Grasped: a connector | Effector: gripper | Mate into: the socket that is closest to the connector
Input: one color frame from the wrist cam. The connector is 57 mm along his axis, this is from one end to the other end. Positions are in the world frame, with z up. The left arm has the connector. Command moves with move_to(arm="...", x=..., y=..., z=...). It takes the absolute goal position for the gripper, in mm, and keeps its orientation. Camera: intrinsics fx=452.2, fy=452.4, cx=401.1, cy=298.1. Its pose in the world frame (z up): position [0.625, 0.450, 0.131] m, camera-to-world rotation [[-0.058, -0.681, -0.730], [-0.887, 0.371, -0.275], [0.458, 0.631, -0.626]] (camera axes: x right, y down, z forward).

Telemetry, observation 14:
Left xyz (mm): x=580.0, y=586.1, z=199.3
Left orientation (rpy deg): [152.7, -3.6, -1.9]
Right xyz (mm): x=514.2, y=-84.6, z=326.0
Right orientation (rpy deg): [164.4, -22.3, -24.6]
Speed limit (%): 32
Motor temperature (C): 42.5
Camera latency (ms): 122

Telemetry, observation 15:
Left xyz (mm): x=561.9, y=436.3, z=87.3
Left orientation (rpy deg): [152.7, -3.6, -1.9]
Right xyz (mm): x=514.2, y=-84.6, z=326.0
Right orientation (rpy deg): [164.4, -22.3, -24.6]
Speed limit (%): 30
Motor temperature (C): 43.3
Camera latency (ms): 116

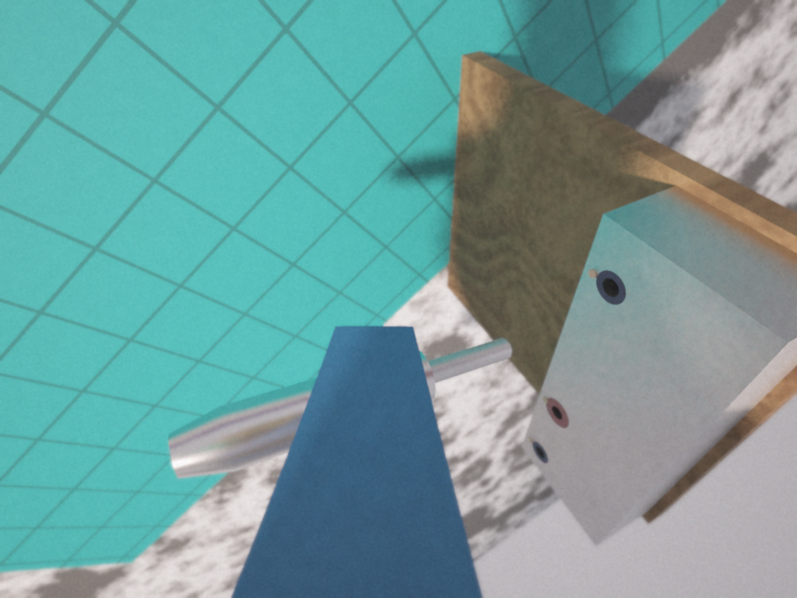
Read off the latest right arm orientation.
[164.4, -22.3, -24.6]

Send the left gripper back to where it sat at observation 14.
move_to(arm="left", x=580.0, y=586.1, z=199.3)

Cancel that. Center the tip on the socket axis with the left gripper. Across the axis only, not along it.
move_to(arm="left", x=561.9, y=436.3, z=84.8)
